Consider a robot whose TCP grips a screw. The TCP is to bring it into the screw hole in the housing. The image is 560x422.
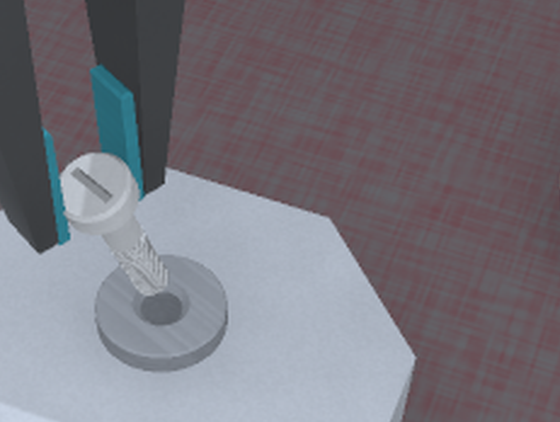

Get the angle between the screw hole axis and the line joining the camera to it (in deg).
39 degrees

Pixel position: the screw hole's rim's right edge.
x=182, y=302

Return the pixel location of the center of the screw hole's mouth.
x=161, y=303

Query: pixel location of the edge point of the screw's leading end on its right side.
x=169, y=276

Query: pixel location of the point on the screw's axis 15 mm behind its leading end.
x=124, y=235

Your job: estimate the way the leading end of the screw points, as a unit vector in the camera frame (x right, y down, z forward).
[0.21, 0.33, 0.92]

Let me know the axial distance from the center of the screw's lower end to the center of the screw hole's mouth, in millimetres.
3.5 mm

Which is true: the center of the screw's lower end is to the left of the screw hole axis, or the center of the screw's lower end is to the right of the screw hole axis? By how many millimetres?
left, 1.3 mm

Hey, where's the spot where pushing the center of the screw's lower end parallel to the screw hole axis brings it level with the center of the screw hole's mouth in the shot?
x=152, y=293

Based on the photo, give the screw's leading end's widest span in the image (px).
36 px

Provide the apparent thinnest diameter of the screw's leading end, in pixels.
30 px

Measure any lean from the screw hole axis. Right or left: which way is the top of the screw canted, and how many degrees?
Left, 15 degrees

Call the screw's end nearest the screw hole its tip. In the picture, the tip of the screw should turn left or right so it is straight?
left

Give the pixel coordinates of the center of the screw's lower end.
x=152, y=279

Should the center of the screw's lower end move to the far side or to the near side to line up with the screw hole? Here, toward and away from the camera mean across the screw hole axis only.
near side

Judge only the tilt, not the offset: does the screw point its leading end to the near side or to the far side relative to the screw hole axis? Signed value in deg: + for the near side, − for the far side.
-12
